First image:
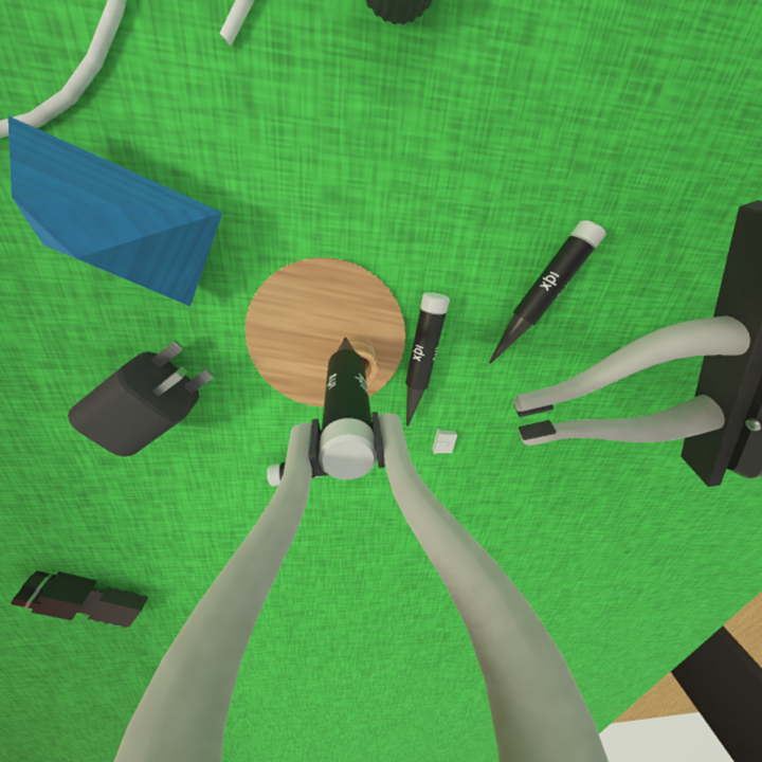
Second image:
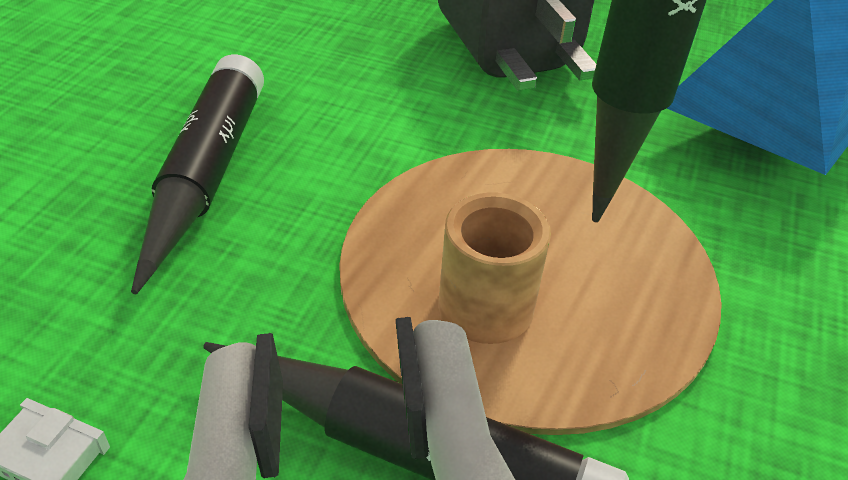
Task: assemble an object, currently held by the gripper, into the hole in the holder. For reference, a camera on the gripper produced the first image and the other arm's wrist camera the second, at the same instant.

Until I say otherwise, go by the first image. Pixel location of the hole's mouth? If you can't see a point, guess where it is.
[357, 370]
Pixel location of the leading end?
[345, 338]
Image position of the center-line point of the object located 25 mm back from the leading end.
[345, 357]
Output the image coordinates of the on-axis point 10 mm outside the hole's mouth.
[358, 379]
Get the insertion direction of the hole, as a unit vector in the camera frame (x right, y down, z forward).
[-0.11, -0.48, 0.87]
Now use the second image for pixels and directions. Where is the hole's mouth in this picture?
[498, 226]
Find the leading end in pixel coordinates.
[595, 220]
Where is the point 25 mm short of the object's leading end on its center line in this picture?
[621, 128]
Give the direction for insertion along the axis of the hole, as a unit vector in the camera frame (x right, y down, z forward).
[-0.05, 0.71, 0.70]
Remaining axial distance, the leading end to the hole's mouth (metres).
0.0027 m
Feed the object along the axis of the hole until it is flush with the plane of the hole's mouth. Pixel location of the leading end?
[593, 229]
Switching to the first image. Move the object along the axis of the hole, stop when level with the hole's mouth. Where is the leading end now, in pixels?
[345, 336]
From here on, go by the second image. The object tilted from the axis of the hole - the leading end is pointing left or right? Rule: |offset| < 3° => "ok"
ok
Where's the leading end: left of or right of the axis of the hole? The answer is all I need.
Right
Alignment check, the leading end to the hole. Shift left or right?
Left
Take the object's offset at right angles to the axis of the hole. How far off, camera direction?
5.3 mm too far from the camera.
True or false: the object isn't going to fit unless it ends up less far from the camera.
True
